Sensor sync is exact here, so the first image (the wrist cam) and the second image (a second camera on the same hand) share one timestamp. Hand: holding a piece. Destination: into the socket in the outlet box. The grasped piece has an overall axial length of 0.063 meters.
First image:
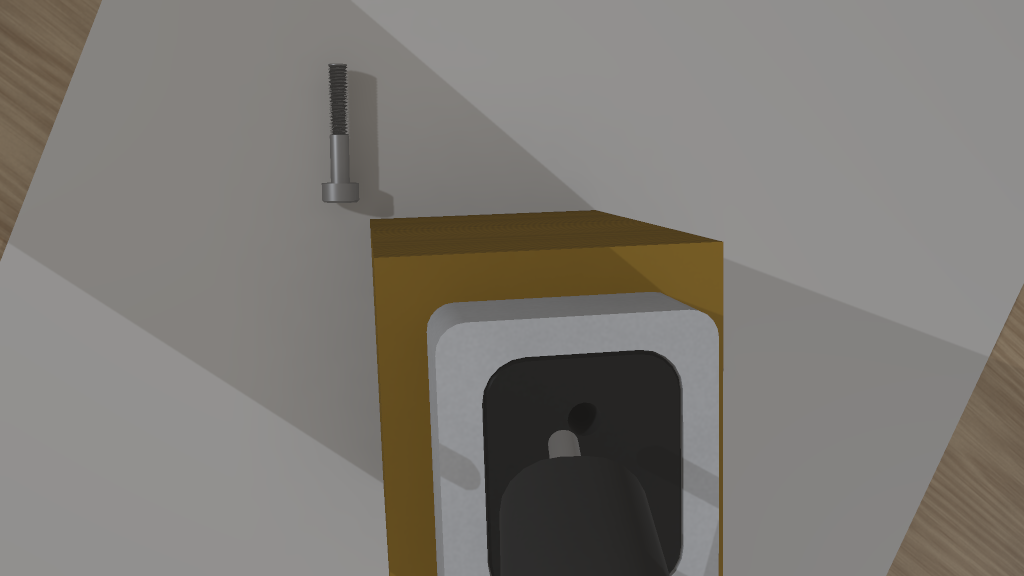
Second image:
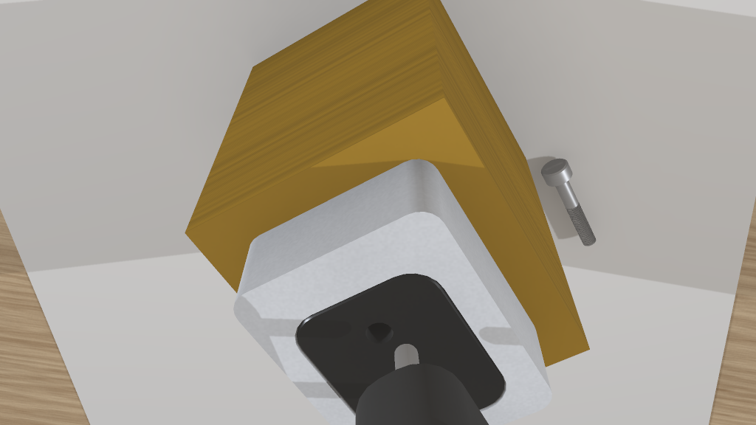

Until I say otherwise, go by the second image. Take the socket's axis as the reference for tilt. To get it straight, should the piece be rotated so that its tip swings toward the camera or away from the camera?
Toward the camera

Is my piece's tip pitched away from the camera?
Yes.

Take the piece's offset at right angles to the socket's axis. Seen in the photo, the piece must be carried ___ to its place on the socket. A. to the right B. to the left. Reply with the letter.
B

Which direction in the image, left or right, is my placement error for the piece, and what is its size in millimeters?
Right, 5.2 mm

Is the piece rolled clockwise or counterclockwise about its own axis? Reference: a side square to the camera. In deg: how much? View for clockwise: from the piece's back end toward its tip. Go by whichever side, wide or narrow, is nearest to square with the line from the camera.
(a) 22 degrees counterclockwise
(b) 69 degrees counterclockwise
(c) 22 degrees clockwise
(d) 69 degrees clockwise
a

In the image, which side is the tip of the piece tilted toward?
Left

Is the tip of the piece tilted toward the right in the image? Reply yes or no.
no

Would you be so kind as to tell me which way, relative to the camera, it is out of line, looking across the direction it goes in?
Toward the camera

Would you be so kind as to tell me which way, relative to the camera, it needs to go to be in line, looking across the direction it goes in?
Away from the camera

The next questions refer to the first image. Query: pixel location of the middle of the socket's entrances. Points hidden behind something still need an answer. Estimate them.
(585,477)

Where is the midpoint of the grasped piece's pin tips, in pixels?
(563,499)

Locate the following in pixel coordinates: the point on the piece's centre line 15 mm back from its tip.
(571,559)

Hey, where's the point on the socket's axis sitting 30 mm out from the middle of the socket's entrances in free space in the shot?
(639,555)

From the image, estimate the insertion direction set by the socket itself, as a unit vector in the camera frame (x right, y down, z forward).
[-0.15, -0.14, 0.98]

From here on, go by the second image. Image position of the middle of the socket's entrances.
(403,364)

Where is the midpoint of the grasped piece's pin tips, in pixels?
(431,390)

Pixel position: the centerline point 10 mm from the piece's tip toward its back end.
(435,421)

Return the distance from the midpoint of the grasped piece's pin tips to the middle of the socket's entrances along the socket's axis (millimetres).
9.7 mm

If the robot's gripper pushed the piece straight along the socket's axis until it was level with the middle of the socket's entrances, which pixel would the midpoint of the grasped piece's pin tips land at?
(428,355)

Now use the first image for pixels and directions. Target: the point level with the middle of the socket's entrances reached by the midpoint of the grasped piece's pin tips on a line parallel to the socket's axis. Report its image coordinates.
(550,477)
